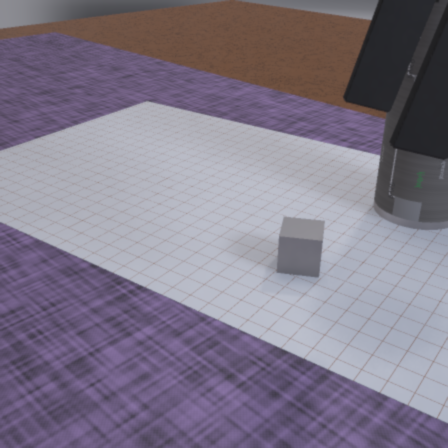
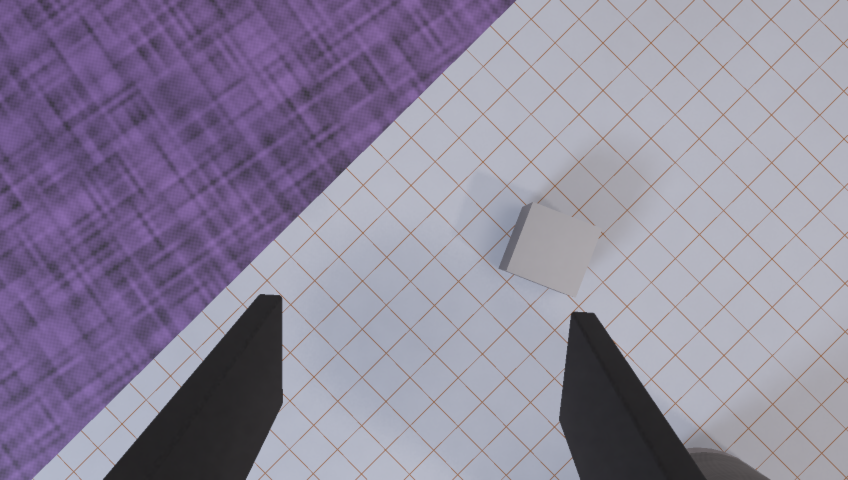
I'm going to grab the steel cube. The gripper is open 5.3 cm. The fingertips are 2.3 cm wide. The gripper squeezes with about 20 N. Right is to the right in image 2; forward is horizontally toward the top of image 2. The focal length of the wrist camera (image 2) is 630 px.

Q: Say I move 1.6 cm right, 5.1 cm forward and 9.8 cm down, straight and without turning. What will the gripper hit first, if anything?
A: The steel cube

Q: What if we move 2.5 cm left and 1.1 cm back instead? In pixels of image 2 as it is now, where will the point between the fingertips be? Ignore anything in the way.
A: (292, 416)

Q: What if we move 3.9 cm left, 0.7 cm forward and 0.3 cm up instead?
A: (210, 320)
